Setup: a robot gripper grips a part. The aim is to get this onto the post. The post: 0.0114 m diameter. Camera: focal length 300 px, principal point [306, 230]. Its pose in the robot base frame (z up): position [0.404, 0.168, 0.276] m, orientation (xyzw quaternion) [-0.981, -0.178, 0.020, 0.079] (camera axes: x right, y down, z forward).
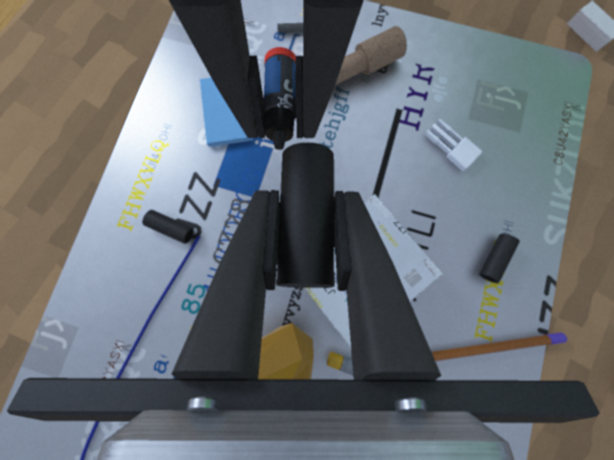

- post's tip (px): [279, 147]
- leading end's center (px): [308, 155]
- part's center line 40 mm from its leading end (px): [305, 280]
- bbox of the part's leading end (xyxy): [282, 141, 334, 167]
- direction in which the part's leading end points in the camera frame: [0.02, -0.97, 0.26]
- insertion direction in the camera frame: [0.00, -0.97, 0.24]
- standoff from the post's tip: 8.2 mm
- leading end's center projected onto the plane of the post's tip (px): [307, 132]
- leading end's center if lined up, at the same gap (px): [278, 168]
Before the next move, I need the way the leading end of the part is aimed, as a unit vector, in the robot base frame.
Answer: [-0.33, 0.94, -0.10]
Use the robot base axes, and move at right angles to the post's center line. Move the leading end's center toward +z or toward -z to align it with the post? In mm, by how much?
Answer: -z, 9.4 mm
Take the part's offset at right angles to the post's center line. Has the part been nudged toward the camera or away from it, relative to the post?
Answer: Toward it
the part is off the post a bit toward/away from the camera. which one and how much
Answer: toward, 10.1 mm
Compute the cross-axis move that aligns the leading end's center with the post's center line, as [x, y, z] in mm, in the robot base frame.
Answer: [-9.5, -4.5, -9.4]
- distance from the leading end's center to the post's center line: 14.1 mm
